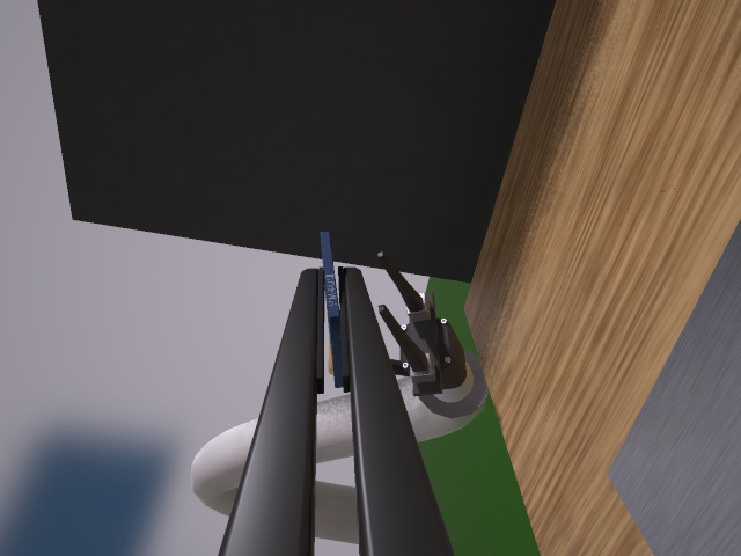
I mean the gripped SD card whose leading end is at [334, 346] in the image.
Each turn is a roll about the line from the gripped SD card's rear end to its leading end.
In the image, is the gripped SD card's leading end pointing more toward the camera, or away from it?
Away
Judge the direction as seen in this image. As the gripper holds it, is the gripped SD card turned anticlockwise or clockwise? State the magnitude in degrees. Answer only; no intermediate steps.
Anticlockwise, 4 degrees
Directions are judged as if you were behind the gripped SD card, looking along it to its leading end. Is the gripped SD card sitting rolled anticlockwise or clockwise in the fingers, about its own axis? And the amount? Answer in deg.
Anticlockwise, 4 degrees
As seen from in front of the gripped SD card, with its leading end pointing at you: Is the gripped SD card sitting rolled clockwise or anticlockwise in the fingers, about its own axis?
Clockwise
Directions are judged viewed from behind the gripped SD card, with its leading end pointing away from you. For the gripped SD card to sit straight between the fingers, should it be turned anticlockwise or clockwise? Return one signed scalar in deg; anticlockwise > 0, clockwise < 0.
-4
